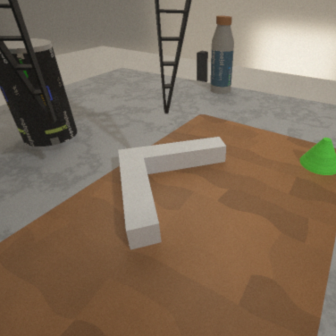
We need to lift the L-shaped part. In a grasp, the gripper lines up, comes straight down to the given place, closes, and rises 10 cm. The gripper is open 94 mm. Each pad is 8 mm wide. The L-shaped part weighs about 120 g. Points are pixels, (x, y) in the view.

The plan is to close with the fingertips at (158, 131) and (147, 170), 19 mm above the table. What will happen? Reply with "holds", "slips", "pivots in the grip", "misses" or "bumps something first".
bumps something first
